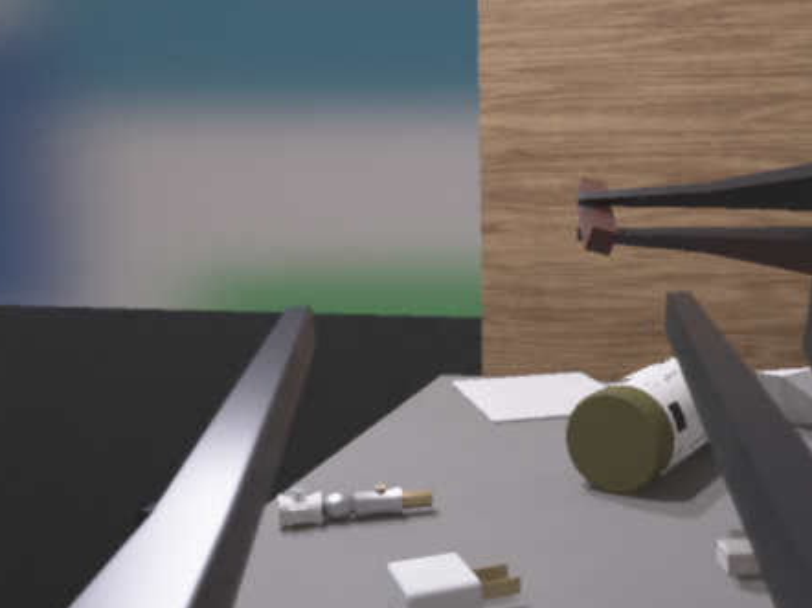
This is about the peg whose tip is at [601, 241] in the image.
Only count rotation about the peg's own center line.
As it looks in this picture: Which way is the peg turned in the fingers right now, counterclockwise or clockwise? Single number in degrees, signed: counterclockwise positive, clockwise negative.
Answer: -17

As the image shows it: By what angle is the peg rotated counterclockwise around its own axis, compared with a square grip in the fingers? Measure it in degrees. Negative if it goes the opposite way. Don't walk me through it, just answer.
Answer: -17

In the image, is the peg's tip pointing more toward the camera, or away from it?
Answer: toward
